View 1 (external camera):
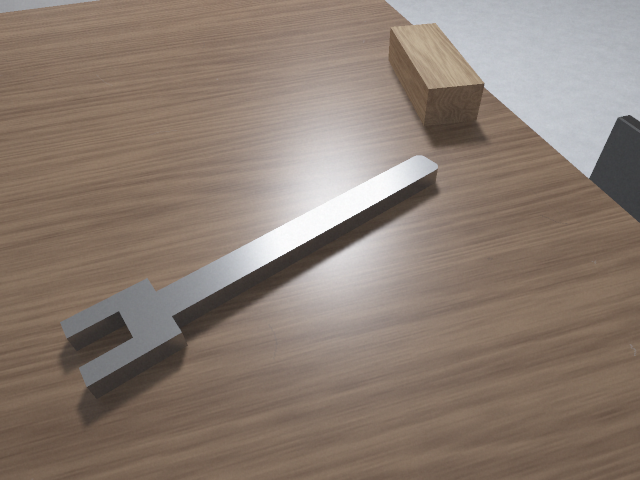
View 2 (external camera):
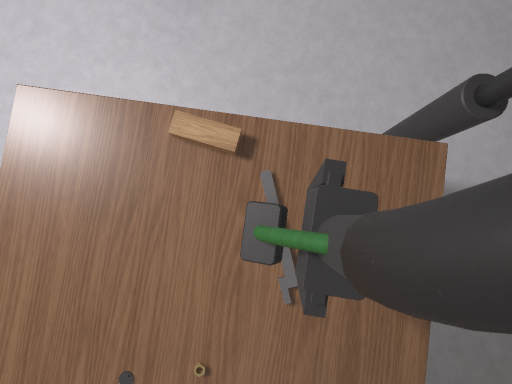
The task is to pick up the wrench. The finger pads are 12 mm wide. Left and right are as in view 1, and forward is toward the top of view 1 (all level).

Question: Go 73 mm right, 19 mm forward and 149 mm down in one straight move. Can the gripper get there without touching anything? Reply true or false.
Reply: true
